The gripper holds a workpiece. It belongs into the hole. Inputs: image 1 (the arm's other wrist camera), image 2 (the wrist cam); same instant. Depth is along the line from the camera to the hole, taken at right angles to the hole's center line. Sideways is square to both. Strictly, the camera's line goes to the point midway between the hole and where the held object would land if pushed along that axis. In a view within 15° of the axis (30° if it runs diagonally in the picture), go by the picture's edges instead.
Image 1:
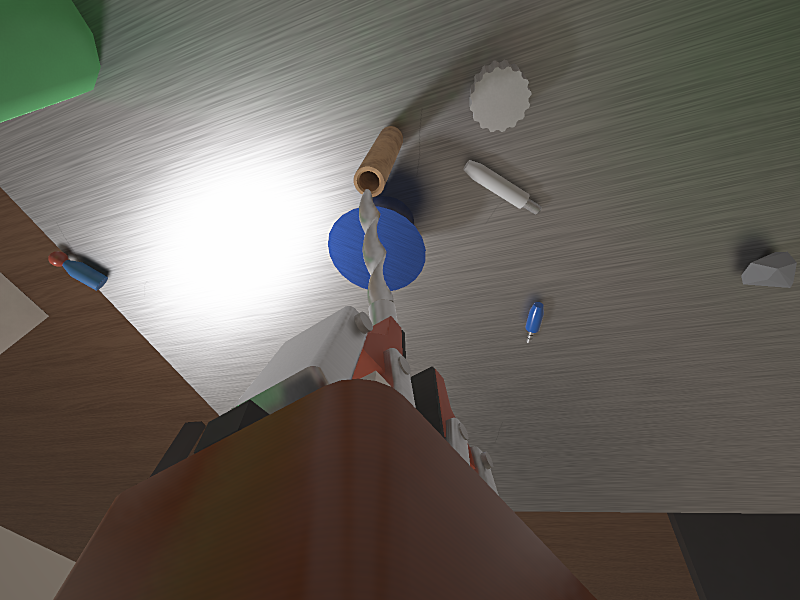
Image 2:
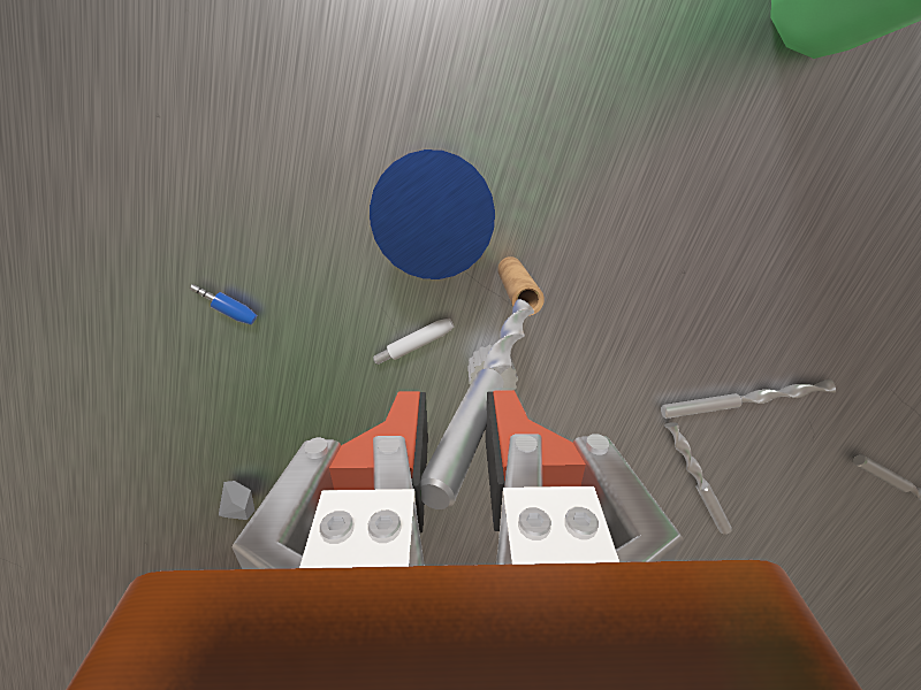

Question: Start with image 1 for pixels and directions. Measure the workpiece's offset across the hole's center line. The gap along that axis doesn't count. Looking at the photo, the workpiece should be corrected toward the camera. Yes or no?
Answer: Yes

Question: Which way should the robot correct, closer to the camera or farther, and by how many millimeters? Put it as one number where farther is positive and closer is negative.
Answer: -2 mm

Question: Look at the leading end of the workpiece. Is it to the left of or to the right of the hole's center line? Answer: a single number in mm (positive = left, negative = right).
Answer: -2

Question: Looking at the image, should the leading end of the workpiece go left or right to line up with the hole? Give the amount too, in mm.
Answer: 2 mm left

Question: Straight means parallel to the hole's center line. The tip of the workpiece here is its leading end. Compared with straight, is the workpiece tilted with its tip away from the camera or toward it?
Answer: It's tilted with its tip toward the camera.

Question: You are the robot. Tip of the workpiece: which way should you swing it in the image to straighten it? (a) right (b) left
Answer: a

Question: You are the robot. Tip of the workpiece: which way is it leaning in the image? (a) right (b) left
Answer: b

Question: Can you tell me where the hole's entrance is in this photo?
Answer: (368, 182)

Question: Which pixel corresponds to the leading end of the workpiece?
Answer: (367, 197)

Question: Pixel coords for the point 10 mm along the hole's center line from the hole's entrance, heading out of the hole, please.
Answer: (364, 191)

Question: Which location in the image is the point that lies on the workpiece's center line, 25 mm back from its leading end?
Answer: (372, 238)

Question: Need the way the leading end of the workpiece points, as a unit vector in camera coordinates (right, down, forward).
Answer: [-0.13, -0.78, 0.62]

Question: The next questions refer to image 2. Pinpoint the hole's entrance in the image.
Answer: (528, 300)

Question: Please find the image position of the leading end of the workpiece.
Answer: (525, 306)

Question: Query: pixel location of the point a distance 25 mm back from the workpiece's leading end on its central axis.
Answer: (512, 333)

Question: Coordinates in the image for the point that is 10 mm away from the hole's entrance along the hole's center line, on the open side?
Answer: (532, 307)

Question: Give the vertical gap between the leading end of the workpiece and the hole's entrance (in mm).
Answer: 10

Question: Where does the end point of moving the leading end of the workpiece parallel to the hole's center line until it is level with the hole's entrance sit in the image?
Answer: (521, 299)

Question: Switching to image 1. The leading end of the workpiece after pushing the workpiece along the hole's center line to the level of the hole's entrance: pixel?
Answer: (372, 188)
